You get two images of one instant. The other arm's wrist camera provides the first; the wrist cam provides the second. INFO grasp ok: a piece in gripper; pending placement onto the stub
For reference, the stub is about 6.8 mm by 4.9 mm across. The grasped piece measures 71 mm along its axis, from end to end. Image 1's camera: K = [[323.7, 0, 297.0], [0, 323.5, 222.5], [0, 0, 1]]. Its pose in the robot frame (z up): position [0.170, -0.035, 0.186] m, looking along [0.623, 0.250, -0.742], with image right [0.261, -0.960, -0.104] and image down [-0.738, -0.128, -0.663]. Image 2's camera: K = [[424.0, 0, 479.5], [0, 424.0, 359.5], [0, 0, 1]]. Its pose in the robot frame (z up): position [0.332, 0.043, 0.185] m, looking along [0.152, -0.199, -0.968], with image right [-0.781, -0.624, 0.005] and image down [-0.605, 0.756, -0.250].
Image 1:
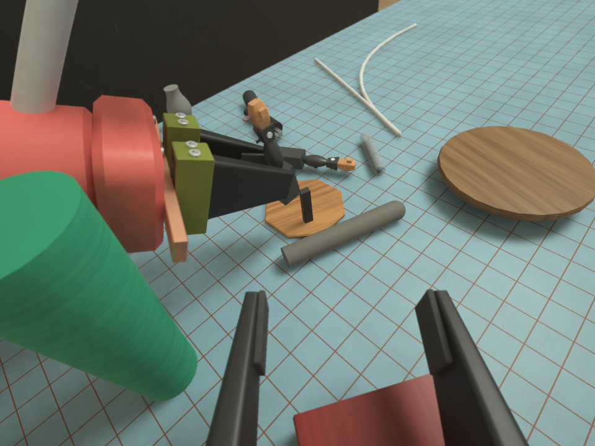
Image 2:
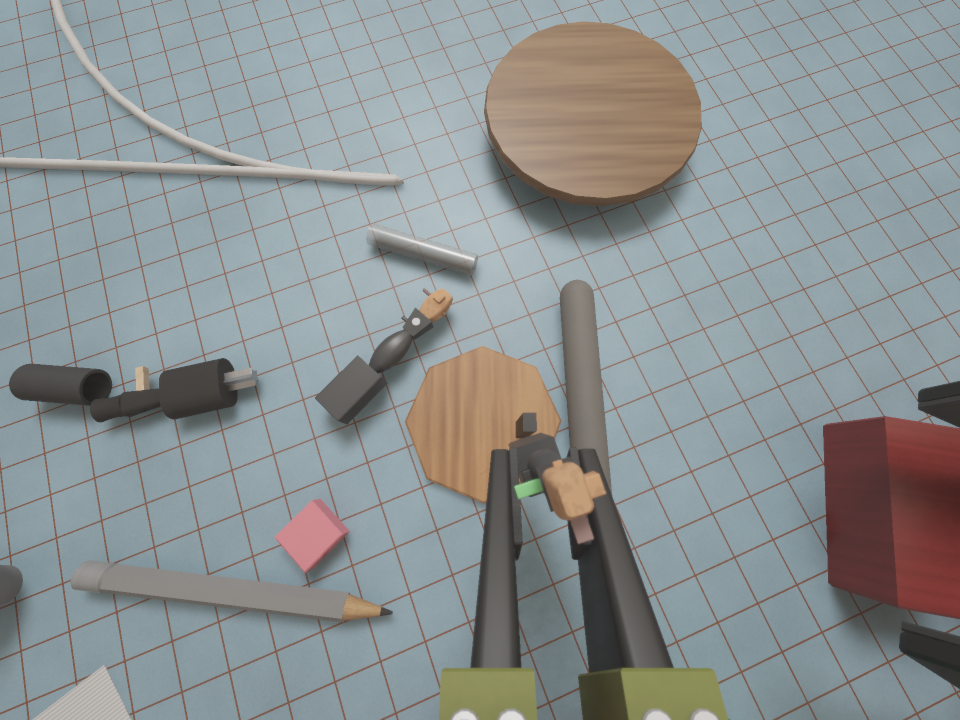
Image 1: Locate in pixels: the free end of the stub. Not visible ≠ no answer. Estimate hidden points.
x=304, y=190

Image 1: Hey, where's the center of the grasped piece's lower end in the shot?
x=287, y=195

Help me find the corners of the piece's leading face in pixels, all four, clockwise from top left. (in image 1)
x=274, y=197, x=289, y=185, x=301, y=193, x=285, y=205

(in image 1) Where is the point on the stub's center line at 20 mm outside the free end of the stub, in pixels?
x=301, y=167

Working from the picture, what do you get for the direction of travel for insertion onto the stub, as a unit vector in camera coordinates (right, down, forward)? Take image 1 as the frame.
[0.10, 0.66, 0.74]

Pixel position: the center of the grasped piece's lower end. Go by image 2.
x=531, y=457

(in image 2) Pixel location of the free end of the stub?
x=529, y=421

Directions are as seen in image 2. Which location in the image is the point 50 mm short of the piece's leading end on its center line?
x=555, y=479

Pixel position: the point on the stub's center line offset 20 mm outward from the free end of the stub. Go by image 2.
x=537, y=414

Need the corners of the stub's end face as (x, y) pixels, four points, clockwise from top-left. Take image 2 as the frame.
x=522, y=412, x=536, y=412, x=537, y=431, x=523, y=431

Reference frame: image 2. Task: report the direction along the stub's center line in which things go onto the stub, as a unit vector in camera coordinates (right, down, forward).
[-0.01, 0.25, 0.97]

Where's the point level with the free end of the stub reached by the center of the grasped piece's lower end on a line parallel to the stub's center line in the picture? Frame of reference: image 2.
x=531, y=457

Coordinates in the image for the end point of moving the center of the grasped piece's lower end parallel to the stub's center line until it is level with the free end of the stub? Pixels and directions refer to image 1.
x=288, y=196

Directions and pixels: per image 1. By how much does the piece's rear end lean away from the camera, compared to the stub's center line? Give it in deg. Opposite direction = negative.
-1

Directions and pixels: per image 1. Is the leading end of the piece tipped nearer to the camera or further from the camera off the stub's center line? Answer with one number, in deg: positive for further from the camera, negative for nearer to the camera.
1

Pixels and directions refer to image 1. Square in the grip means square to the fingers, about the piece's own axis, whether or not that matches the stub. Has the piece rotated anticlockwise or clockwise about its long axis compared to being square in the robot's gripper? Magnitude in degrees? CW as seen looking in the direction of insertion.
anticlockwise, 18°

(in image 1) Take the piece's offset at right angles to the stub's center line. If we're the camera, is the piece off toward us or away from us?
toward us

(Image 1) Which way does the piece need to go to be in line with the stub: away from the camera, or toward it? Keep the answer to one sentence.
It needs to go away from the camera.

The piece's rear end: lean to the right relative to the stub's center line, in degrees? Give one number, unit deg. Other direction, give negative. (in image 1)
-7

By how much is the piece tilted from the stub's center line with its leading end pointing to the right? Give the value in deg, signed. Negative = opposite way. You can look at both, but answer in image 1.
7

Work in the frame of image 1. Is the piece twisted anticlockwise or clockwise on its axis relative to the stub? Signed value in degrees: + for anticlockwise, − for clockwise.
18

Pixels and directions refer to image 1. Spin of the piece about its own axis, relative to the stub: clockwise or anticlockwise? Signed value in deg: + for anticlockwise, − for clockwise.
18

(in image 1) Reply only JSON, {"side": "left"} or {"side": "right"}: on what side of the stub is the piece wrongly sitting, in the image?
{"side": "left"}

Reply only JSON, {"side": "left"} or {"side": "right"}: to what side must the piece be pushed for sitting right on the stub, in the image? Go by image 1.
{"side": "right"}

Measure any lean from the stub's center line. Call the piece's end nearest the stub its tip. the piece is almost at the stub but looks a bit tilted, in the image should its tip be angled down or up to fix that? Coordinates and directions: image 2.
its tip should be angled down.

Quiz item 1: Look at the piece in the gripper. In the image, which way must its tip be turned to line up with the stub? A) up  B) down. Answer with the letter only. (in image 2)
B
